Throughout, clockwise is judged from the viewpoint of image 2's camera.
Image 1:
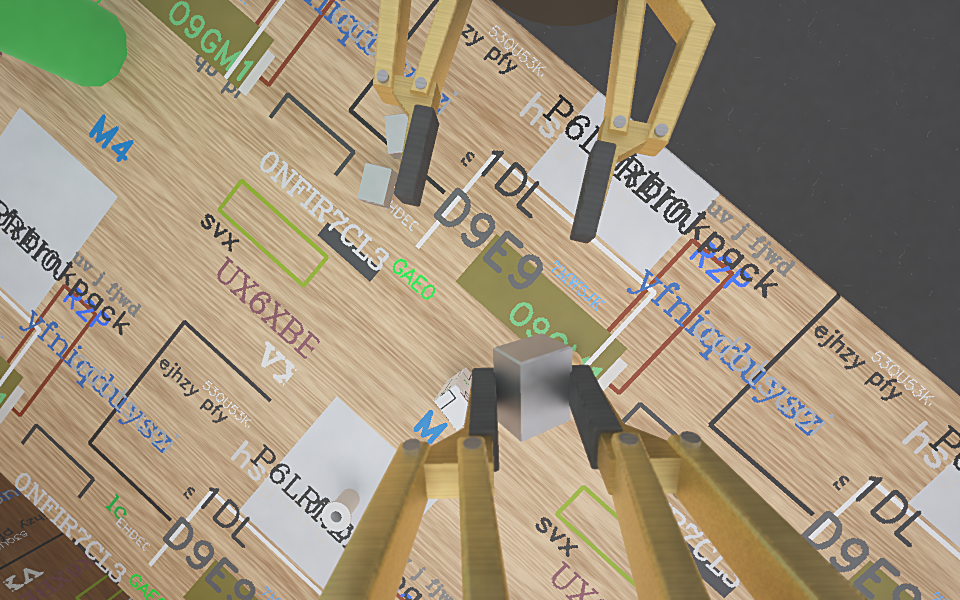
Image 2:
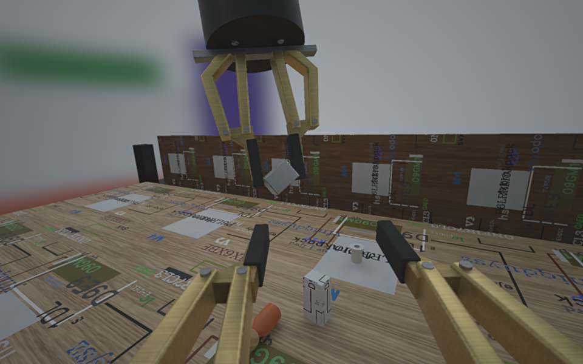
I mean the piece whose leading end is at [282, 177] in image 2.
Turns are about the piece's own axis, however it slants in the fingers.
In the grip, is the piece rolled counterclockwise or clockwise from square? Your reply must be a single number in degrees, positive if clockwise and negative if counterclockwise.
-31.9
